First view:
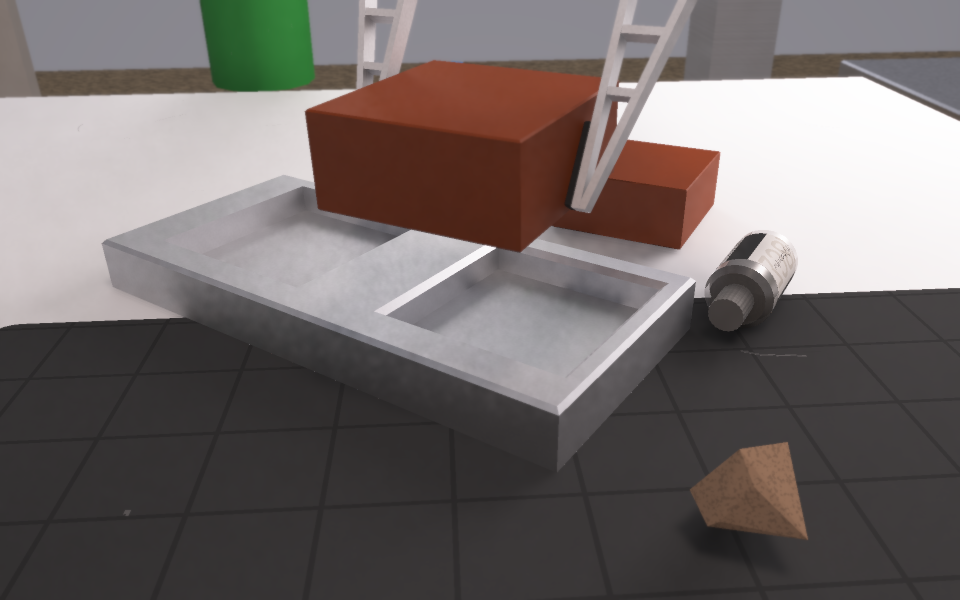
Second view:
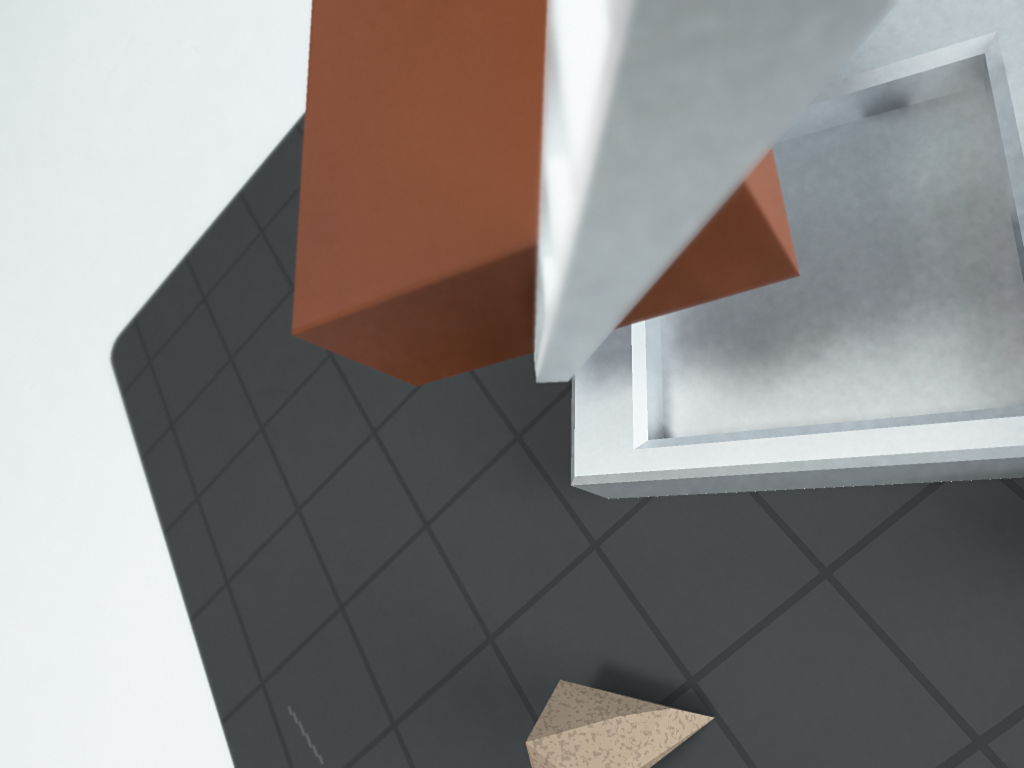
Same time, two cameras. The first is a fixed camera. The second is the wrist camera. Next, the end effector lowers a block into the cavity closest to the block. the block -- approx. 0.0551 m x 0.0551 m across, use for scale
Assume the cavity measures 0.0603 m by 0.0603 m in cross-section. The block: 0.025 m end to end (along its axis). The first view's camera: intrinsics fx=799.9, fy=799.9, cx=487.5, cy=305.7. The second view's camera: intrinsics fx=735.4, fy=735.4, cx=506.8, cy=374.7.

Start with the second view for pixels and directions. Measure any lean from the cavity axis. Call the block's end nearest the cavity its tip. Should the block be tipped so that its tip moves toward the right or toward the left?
Its tip should move toward the left.
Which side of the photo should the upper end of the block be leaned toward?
The right.
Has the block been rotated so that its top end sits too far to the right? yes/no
no
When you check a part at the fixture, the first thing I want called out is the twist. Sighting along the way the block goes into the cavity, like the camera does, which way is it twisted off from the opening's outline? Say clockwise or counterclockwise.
counterclockwise
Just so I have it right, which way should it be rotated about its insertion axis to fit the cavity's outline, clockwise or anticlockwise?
Clockwise
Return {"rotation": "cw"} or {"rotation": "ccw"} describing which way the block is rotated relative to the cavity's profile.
{"rotation": "ccw"}
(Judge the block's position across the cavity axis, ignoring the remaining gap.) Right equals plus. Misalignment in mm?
-25.2 mm
